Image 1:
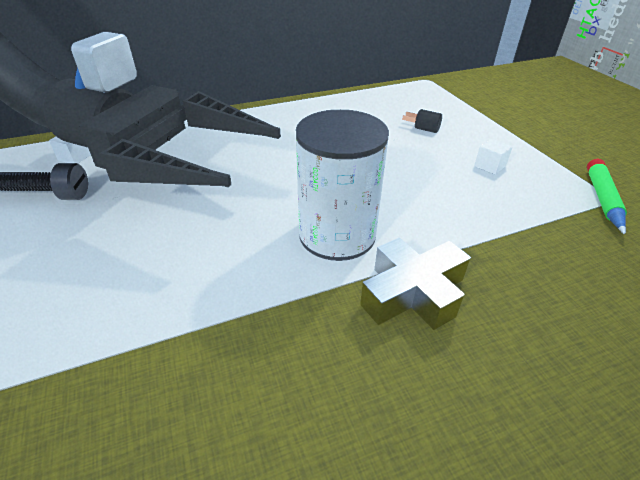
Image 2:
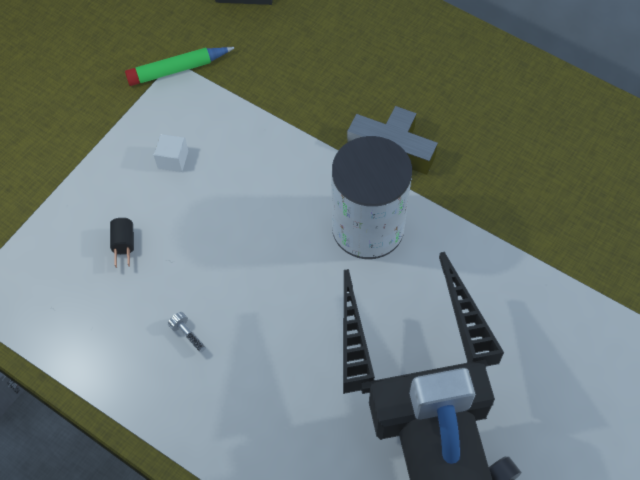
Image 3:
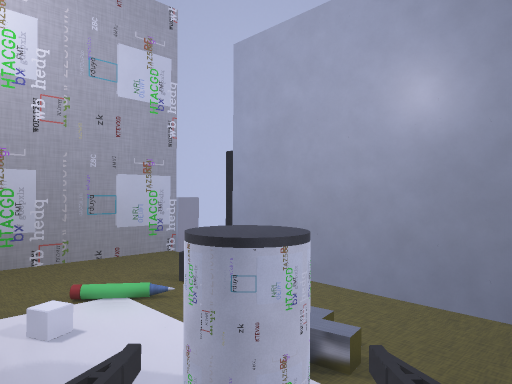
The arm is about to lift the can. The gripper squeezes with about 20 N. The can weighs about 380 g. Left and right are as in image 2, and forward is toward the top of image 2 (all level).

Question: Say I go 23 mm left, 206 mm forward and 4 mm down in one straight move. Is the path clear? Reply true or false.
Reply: false
